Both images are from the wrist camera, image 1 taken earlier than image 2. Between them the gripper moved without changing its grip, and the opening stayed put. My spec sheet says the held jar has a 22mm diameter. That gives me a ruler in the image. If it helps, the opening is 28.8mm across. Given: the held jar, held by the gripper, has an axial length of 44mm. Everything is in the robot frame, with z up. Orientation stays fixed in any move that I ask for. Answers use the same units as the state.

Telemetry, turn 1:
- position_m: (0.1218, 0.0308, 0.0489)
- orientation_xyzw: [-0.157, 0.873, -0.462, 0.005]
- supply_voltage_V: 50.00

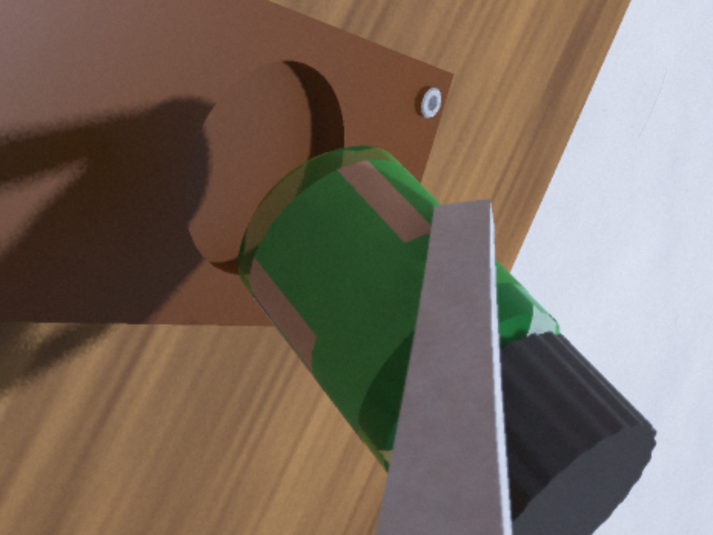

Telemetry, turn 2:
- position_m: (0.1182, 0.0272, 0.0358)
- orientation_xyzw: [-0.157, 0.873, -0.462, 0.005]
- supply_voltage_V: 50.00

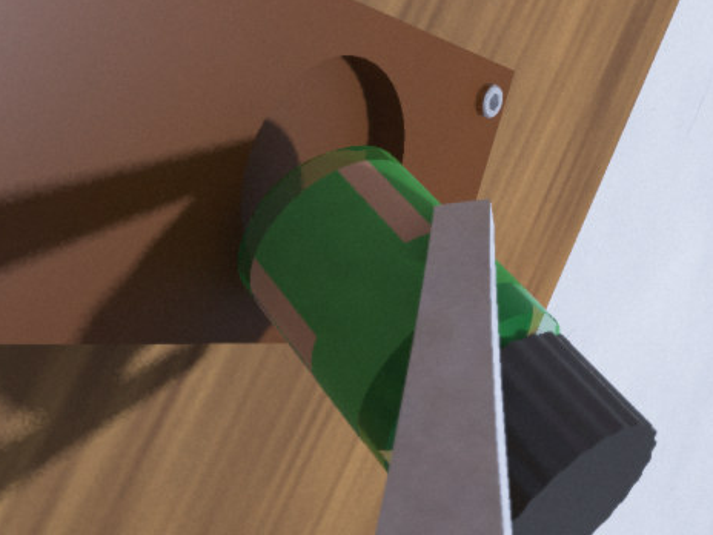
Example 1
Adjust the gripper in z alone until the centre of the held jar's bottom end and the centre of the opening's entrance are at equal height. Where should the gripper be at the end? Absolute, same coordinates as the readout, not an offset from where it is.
(0.1182, 0.0272, 0.0323)
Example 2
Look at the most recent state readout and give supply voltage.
50.00 V
